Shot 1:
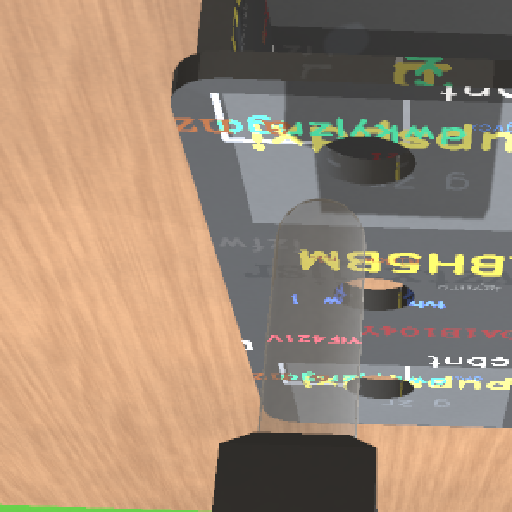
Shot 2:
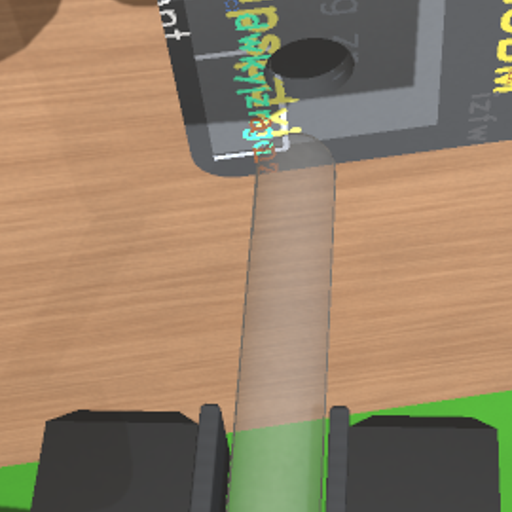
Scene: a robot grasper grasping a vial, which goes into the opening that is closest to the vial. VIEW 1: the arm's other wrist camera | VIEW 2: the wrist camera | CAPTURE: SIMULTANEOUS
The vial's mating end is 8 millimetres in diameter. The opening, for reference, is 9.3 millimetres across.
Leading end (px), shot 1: [323, 208]
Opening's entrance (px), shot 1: [366, 161]
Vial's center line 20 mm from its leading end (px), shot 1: [309, 400]
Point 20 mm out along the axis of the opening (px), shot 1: [356, 360]
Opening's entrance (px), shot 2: [309, 69]
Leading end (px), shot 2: [298, 141]
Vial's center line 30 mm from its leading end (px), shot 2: [280, 410]
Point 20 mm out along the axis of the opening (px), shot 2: [339, 231]
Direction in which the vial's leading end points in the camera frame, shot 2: [0.00, -0.85, 0.53]
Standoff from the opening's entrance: 6 mm
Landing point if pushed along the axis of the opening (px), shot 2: [290, 94]
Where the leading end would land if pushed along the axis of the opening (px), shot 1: [326, 148]

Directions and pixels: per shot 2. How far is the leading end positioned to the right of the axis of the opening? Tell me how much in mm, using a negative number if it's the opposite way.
-2

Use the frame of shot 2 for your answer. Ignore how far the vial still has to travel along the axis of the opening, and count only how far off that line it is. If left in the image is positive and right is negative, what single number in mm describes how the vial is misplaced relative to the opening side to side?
+2 mm

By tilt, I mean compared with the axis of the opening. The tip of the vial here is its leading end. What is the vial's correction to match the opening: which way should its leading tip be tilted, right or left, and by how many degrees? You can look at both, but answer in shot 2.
Left, 11 degrees

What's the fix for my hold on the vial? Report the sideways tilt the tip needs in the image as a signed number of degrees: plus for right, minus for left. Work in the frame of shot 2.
-11°

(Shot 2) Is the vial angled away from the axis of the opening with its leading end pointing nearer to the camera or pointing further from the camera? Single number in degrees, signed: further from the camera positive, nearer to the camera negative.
1

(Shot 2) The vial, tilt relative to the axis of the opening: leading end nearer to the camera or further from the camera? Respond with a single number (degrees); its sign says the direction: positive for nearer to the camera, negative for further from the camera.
-1

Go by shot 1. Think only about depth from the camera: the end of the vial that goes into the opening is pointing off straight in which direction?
Away from the camera

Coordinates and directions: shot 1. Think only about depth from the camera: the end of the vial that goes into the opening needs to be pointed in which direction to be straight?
Toward the camera

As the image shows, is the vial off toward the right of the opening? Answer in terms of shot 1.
No

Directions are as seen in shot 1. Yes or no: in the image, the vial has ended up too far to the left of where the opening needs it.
Yes
